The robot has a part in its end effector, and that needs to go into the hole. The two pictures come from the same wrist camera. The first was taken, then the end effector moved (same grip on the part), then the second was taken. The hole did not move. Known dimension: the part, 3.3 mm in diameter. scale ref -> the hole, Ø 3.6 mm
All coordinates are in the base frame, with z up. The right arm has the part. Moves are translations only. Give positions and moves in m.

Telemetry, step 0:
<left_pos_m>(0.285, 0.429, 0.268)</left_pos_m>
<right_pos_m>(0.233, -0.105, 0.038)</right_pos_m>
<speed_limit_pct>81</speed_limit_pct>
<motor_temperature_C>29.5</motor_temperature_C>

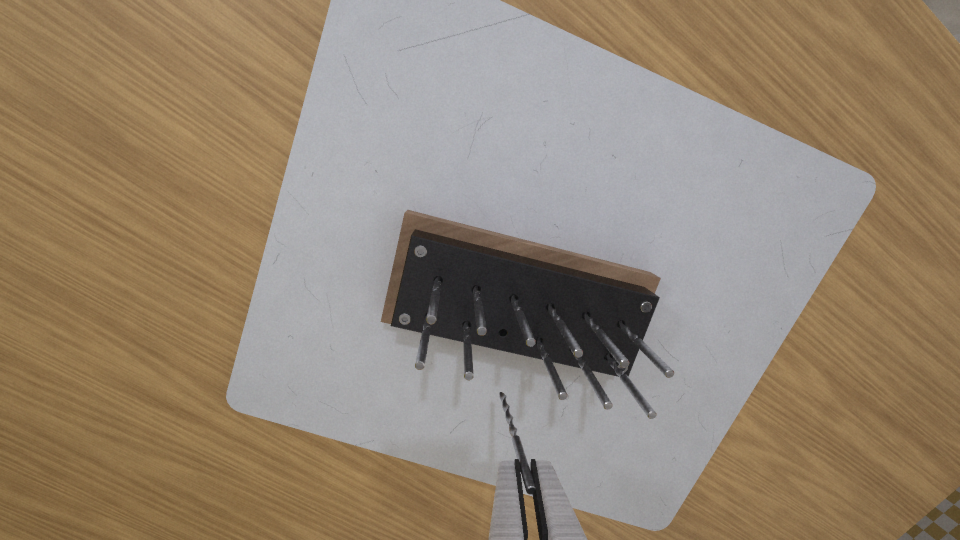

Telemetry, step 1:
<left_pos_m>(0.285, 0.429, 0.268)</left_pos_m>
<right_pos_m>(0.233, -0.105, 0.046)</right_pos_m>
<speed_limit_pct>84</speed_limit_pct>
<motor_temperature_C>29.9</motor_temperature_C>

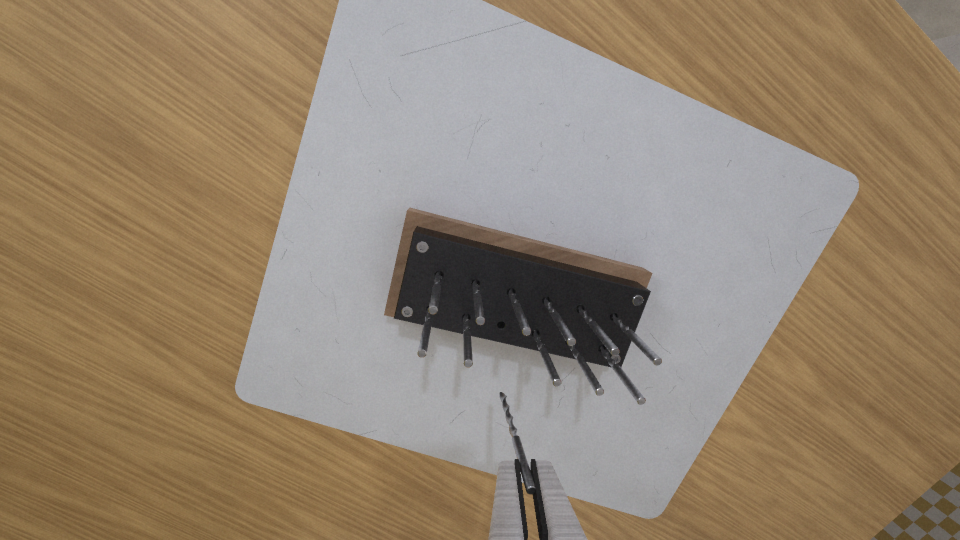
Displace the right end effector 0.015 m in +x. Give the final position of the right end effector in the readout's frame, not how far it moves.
(0.248, -0.105, 0.046)
